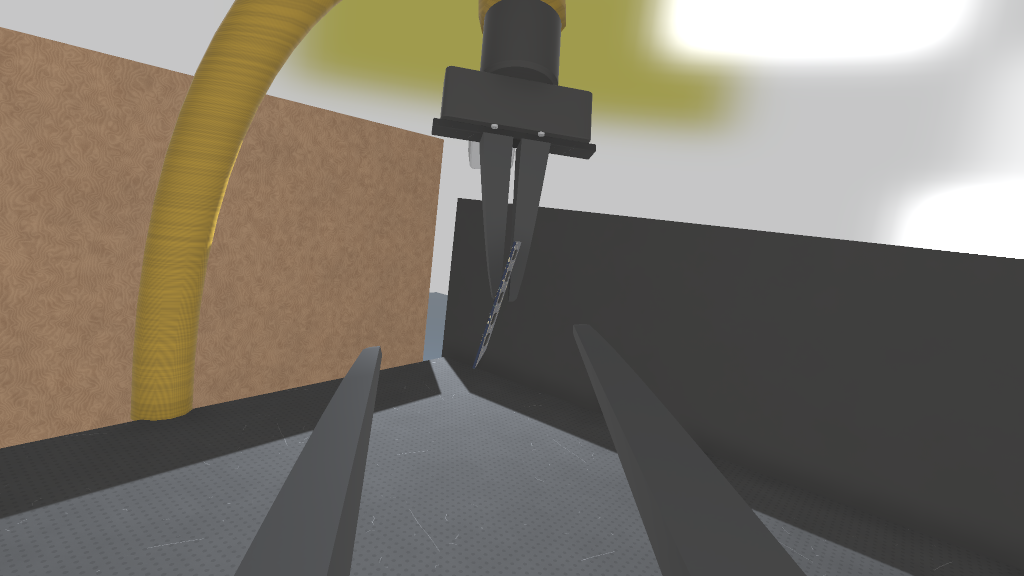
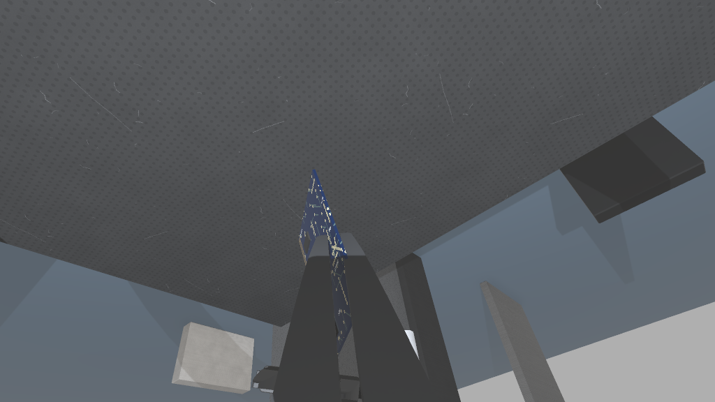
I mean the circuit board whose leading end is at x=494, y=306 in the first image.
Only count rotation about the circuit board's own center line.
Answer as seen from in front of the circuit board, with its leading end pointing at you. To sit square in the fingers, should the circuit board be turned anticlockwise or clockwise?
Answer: anticlockwise

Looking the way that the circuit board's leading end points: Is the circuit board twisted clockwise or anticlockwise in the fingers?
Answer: anticlockwise

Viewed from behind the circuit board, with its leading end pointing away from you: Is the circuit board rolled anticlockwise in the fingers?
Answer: yes

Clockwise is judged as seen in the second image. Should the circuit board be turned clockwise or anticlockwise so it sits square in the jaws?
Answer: clockwise

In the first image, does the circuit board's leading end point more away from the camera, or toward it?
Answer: toward
